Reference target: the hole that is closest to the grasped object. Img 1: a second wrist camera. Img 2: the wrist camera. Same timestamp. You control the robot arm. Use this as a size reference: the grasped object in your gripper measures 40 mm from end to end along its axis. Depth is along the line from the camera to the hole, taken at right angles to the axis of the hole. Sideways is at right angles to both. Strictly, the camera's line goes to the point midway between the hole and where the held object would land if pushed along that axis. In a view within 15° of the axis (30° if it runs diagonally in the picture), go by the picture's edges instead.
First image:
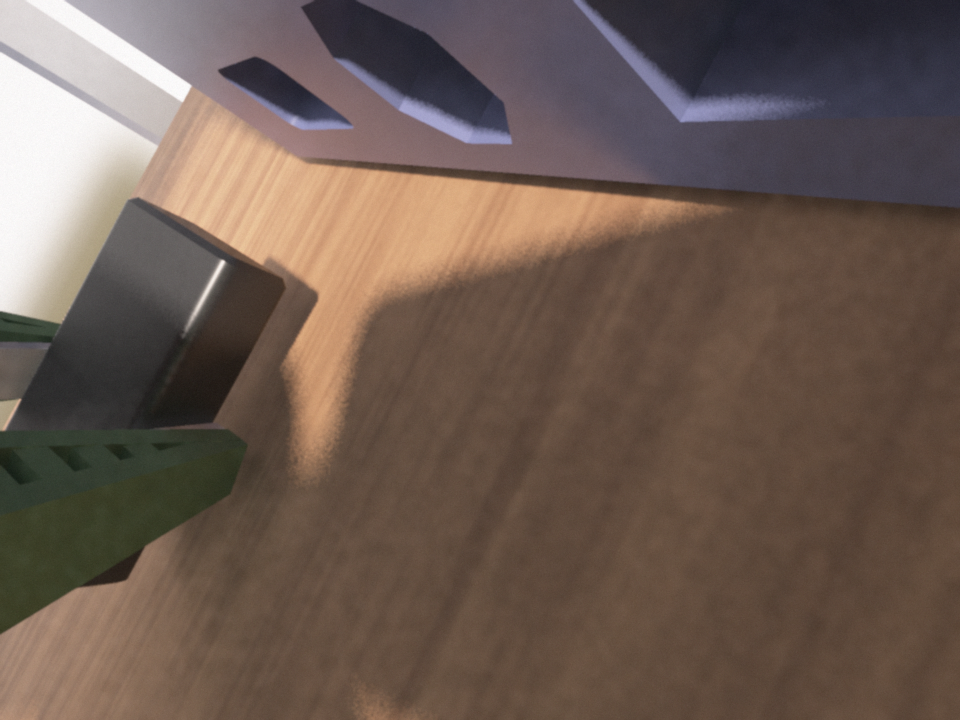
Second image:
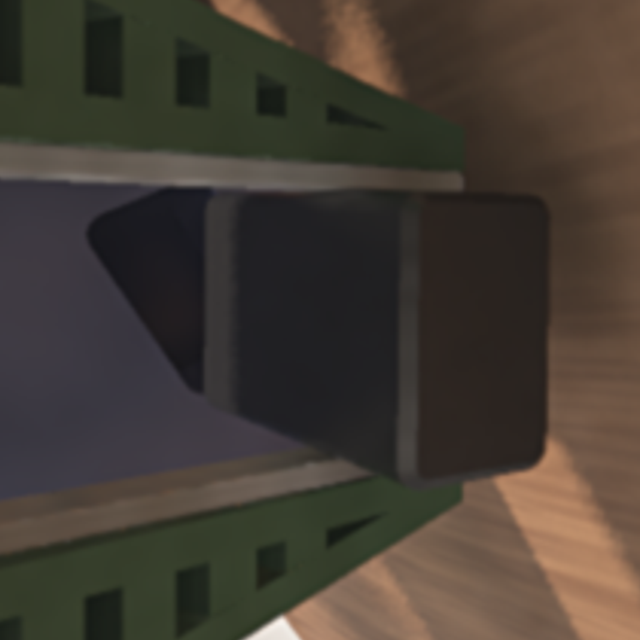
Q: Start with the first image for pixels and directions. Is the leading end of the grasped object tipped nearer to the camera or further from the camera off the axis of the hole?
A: nearer
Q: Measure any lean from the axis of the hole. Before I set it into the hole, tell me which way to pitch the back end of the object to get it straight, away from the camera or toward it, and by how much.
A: Toward the camera by 4°
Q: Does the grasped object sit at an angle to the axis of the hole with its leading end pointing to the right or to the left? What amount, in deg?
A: left, 1 deg
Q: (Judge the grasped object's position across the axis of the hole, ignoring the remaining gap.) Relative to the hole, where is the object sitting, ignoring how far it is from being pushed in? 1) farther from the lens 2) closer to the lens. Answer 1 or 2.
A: 1
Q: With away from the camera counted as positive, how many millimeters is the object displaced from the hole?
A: 1 mm
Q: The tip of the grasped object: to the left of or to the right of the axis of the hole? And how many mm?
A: right, 1 mm
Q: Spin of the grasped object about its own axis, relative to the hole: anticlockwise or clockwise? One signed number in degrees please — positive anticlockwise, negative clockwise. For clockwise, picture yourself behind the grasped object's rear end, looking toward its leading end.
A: -29
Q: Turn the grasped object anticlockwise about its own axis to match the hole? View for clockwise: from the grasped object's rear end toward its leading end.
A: yes
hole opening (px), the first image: (282, 97)
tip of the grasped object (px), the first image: (210, 237)
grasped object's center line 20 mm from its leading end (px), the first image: (127, 391)
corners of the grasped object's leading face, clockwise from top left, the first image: (134, 195), (193, 222), (286, 280), (231, 256)
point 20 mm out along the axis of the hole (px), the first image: (194, 254)
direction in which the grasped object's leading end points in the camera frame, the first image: [0.49, -0.87, -0.04]
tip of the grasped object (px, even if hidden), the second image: (268, 299)
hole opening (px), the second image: (201, 287)
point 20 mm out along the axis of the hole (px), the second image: (258, 292)
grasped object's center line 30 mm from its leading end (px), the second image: (416, 325)
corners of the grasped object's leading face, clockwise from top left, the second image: (213, 200), (320, 203), (319, 390), (212, 401)
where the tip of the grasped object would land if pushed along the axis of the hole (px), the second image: (217, 294)
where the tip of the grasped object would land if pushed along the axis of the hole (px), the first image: (285, 103)
